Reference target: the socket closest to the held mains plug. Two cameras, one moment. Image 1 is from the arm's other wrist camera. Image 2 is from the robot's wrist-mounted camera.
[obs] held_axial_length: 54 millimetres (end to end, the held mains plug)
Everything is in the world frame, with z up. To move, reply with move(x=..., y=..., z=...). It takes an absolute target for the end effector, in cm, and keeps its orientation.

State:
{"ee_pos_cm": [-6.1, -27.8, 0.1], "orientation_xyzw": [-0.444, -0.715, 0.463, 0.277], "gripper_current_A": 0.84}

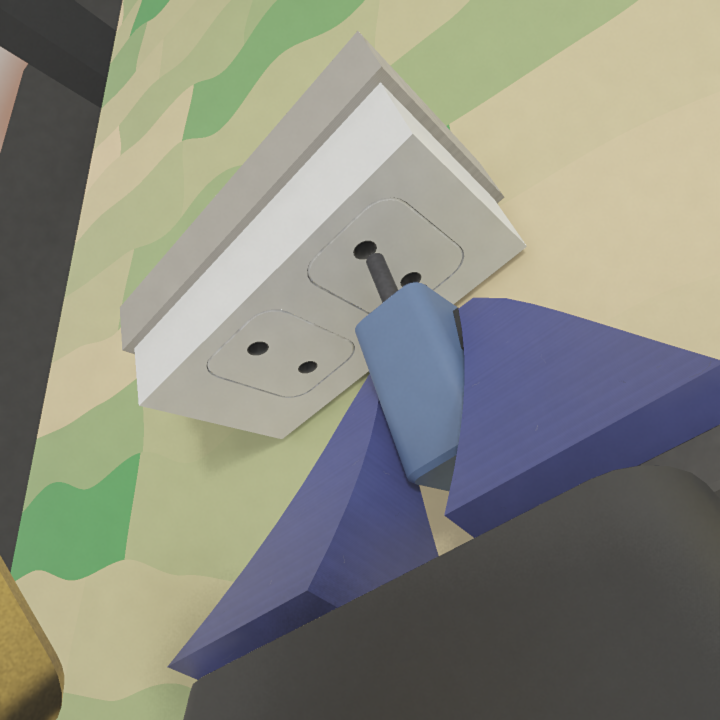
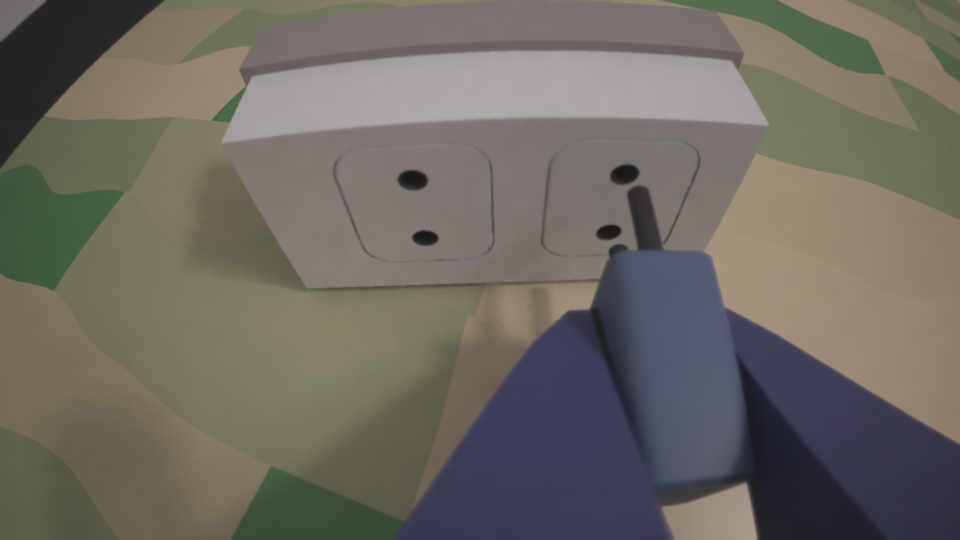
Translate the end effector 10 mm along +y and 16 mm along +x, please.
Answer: move(x=-4.5, y=-26.8, z=0.1)
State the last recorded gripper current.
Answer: 0.84 A
